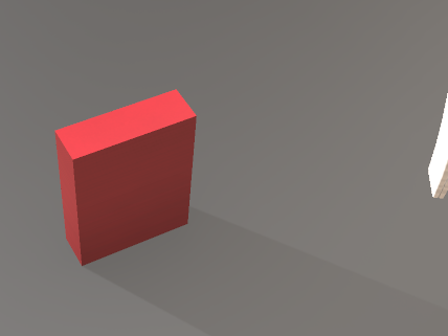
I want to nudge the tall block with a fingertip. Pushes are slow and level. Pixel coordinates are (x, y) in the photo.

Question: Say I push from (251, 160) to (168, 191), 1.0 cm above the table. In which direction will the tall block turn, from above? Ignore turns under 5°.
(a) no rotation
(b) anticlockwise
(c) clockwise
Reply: a
